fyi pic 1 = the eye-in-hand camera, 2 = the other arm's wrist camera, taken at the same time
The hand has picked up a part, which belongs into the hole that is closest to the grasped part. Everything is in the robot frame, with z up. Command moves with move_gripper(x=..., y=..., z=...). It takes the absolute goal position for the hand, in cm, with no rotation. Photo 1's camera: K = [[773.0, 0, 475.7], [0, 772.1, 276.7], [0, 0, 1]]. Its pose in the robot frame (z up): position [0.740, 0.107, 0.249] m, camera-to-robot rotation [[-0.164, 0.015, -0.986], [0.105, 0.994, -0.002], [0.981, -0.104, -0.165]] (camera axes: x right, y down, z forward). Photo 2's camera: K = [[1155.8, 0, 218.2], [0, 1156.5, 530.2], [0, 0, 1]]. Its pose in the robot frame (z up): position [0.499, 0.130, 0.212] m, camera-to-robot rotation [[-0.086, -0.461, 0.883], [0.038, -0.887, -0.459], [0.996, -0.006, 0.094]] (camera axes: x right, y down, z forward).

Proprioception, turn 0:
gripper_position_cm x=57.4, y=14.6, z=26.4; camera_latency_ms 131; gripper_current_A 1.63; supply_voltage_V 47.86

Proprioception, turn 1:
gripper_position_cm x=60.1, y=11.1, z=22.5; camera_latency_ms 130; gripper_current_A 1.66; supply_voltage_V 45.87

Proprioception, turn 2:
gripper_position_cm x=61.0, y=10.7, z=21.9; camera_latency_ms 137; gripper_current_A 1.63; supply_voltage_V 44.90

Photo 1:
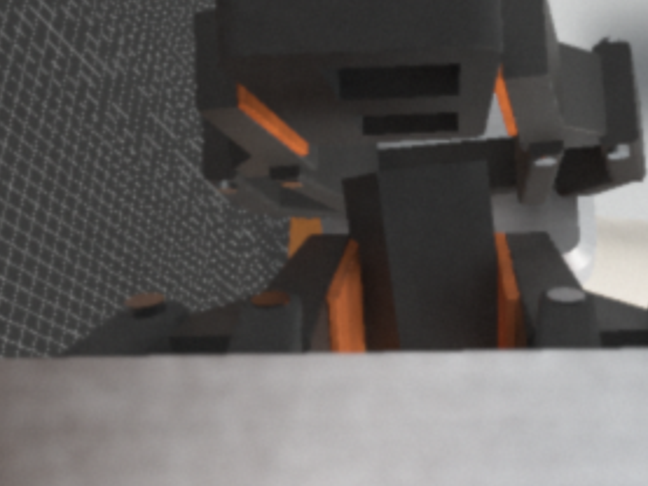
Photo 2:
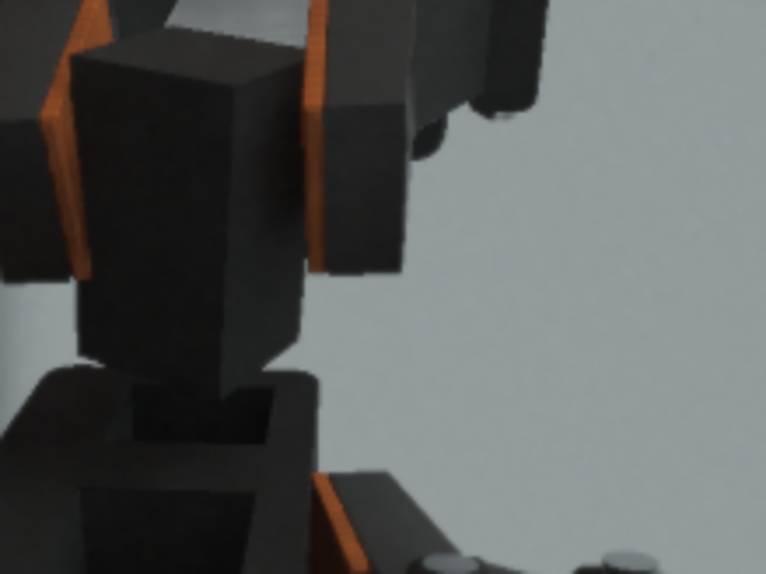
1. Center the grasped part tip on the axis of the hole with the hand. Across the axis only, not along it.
move_gripper(x=62.0, y=10.7, z=22.0)
